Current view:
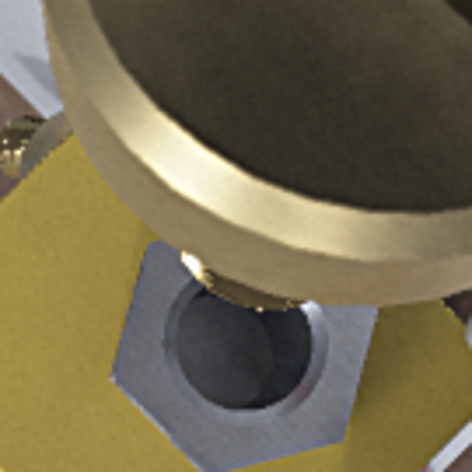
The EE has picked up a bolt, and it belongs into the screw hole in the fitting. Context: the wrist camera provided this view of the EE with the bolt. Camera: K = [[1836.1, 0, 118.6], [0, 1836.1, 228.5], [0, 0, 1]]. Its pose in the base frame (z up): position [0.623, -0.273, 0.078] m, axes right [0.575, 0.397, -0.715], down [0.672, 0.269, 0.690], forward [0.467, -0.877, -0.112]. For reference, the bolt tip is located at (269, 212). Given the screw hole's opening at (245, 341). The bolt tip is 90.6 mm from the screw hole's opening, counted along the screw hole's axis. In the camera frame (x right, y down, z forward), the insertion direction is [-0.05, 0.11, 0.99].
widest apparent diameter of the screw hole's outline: 139 px
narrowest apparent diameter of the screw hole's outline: 137 px
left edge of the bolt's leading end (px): (175, 212)
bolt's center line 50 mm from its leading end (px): (324, 73)
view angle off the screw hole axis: 7 degrees
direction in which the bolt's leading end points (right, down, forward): [0.00, 0.19, 0.98]
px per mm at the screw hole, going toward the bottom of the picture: 6.9
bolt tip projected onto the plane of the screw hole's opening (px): (187, 286)
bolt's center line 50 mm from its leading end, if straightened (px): (363, 127)
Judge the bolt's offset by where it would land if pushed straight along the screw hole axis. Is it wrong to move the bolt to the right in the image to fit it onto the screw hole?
No
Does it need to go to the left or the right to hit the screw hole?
right
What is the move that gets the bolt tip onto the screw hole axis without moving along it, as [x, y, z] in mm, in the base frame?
[10.1, 5.9, -0.4]
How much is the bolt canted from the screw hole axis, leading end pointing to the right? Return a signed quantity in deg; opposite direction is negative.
3
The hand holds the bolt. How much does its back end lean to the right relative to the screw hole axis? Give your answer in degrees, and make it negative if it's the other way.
-3
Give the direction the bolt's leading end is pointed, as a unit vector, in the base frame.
[0.58, -0.81, 0.02]
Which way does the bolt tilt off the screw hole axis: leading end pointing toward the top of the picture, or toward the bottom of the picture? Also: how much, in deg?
down, 4 degrees
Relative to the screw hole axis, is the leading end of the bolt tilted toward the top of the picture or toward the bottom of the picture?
down
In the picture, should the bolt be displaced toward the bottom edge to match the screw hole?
Yes
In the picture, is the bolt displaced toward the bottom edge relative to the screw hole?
No
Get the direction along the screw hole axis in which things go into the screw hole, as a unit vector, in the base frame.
[0.51, -0.86, 0.00]
